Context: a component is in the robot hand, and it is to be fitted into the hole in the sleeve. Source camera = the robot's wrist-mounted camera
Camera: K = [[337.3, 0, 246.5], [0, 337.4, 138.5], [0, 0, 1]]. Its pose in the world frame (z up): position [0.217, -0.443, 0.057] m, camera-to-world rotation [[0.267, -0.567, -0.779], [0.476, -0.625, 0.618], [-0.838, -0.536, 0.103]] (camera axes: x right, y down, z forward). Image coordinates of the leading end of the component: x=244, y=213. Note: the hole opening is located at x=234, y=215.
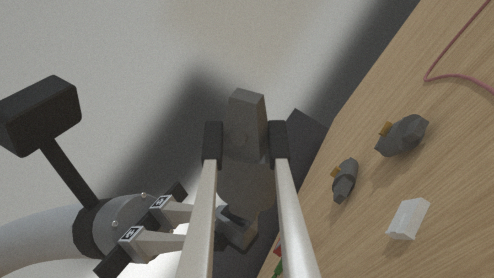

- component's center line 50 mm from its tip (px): x=245, y=153
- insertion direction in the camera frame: [0.00, 0.70, 0.71]
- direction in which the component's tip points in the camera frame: [-0.02, 0.75, 0.66]
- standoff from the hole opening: 5 mm
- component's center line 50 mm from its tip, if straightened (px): x=243, y=158
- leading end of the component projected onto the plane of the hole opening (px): x=244, y=218
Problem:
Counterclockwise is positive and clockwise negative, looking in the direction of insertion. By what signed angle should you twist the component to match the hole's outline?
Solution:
-11°
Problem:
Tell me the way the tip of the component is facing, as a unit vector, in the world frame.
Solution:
[-0.94, -0.07, -0.32]
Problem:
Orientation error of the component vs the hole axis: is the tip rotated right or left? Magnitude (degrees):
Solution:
left, 1 degree
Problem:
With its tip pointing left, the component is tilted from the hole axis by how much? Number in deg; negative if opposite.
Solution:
1
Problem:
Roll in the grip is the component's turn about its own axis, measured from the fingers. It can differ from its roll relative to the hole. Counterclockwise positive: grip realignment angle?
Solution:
+26°
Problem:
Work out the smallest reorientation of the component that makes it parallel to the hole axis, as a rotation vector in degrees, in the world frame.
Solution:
[1, 1, -4]
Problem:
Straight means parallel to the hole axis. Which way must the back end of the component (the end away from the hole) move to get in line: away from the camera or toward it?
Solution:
Toward it
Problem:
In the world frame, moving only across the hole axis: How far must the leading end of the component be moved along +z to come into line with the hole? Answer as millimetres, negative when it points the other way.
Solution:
6
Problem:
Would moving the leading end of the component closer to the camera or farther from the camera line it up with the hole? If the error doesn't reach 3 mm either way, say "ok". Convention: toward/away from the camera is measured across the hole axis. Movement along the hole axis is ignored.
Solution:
ok
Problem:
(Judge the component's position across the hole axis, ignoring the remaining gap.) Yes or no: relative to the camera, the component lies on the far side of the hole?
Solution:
No
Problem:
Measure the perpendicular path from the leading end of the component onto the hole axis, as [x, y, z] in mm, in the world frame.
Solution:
[-1.9, -1.2, 5.8]
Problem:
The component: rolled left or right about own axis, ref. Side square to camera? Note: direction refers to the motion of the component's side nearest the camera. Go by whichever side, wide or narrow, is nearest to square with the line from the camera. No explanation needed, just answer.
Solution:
left
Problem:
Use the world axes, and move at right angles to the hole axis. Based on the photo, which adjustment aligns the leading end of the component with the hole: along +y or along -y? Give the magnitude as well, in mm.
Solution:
-y, 1 mm
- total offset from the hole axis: 6 mm
